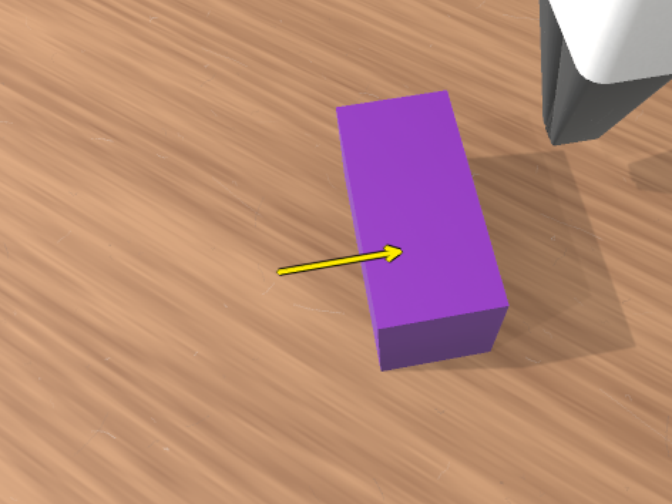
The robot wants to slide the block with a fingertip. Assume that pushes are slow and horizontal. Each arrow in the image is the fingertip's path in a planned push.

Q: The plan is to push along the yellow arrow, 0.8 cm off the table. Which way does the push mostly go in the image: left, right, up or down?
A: right

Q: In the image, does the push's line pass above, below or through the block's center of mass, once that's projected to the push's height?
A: Through it

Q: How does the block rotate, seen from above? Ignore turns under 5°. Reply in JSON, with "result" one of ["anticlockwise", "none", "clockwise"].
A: {"result": "none"}
